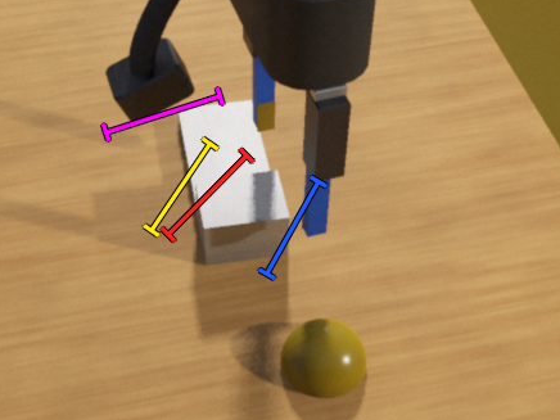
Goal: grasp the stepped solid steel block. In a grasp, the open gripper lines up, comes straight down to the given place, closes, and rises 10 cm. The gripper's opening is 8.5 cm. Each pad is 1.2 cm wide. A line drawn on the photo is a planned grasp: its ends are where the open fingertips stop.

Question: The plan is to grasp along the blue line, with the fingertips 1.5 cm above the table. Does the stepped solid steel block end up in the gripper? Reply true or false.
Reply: false
